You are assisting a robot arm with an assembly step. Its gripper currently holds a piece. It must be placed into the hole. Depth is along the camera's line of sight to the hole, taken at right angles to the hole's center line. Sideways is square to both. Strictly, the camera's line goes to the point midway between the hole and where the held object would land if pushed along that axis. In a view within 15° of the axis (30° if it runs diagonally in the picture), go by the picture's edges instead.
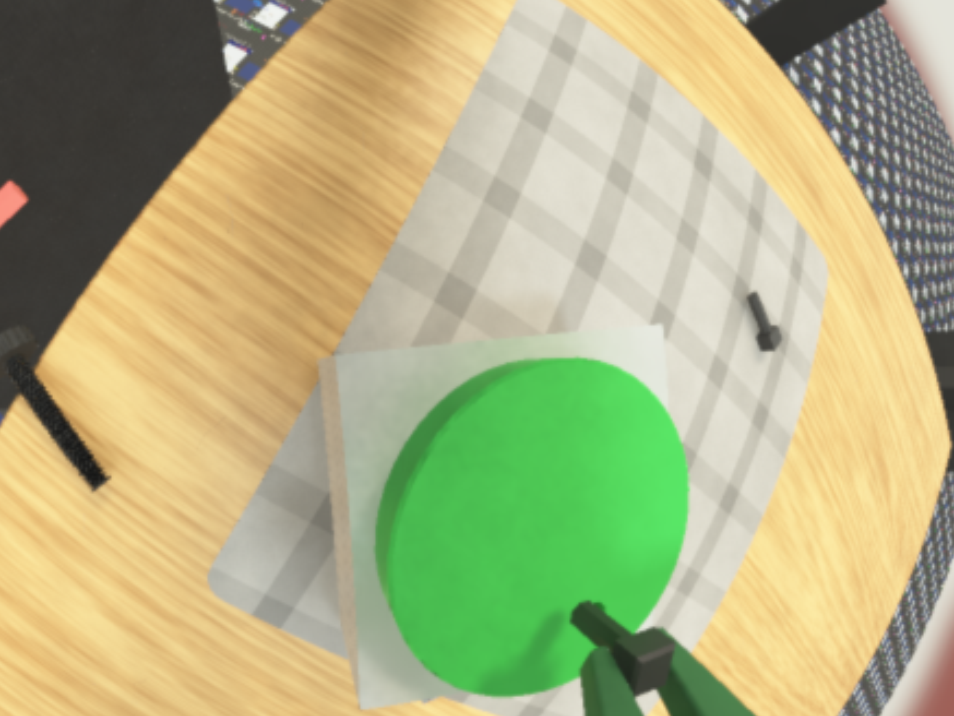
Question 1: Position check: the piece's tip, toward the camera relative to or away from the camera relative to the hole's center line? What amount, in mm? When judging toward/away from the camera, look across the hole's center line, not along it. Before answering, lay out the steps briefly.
Tip at (581, 613), hole at (593, 615)
Gap along the axis ≈ 7.8 mm
Pushed straight in, it lands at (566, 601)
Its miss has a component of 29.7 px toward the camera
Scale that way ≈ 2.5 px/mm
Offset = 29.7 / 2.5 = 11.9 mm
Answer: Toward, 11.9 mm
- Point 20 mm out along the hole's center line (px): (633, 647)
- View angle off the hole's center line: 45°
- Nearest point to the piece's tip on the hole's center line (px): (608, 627)
